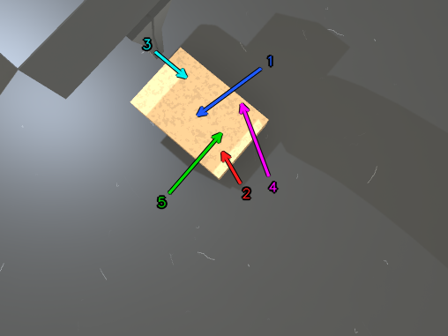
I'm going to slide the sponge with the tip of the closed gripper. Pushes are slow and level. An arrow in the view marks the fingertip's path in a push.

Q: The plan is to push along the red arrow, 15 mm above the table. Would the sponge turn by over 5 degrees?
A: No.
